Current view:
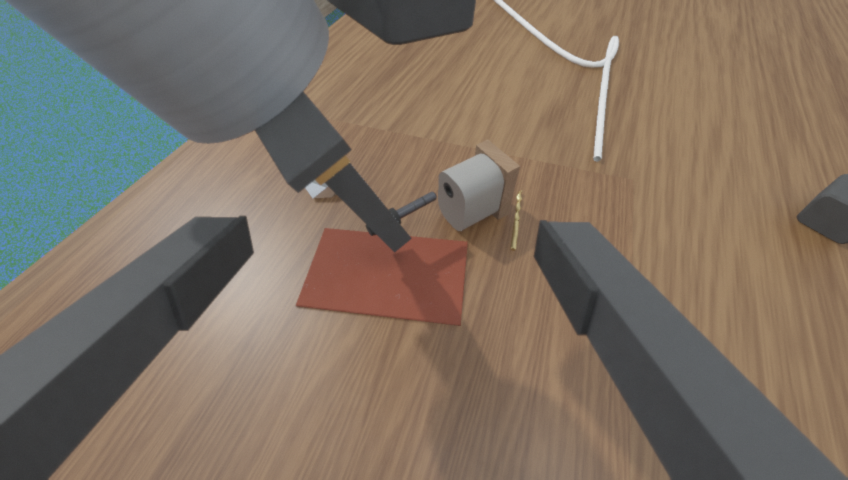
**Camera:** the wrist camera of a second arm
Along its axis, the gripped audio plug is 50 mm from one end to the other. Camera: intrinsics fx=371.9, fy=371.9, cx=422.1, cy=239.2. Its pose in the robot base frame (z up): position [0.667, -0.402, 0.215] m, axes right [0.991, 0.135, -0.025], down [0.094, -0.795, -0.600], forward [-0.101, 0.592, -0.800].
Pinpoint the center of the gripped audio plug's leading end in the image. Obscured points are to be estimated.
[434, 195]
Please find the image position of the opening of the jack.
[448, 190]
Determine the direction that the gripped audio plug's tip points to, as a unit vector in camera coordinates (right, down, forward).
[0.83, -0.47, 0.30]
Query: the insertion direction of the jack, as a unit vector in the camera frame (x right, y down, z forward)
[0.84, -0.45, 0.31]
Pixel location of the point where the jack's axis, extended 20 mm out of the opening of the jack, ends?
[423, 202]
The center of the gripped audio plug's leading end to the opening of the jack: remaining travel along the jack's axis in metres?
0.0112 m
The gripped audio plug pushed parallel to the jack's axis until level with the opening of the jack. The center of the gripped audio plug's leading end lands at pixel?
[448, 188]
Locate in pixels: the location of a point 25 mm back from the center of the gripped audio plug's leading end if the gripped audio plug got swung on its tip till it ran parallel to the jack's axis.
[402, 211]
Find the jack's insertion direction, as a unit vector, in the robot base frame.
[0.76, 0.65, 0.00]
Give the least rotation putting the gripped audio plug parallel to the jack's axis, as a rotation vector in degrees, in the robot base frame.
[-1, 1, -1]
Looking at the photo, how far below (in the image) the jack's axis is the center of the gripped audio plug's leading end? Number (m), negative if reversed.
-0.0011
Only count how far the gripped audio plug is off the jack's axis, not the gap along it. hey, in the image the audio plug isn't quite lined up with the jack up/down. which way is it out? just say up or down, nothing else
up
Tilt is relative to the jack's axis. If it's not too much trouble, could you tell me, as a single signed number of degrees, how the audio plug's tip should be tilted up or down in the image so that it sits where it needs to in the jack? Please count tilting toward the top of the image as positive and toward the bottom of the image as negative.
-2°
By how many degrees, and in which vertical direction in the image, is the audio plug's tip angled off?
2° up
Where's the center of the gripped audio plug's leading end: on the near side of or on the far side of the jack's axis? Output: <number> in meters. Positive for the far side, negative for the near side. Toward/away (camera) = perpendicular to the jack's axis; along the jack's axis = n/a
-0.0018
